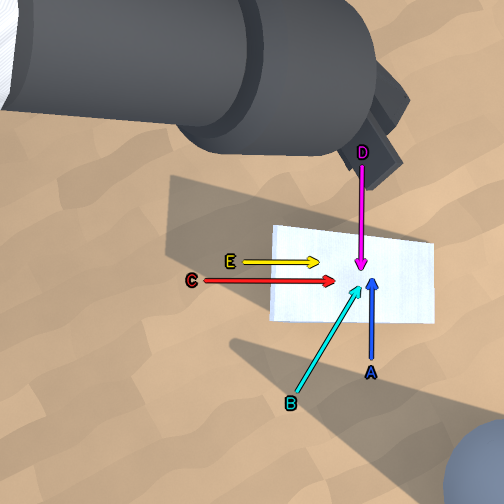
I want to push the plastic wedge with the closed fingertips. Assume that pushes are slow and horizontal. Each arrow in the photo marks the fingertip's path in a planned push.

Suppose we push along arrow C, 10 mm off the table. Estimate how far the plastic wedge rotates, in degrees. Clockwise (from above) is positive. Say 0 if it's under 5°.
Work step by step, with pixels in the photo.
The push goes from (205, 280) to (332, 281).
In the photo, it goes mostly right.
The center of mass is at (339, 280).
The push's line passes through the center of mass.
Pushing right, through the center of mass, slides it with almost no turn.
Answer: 0
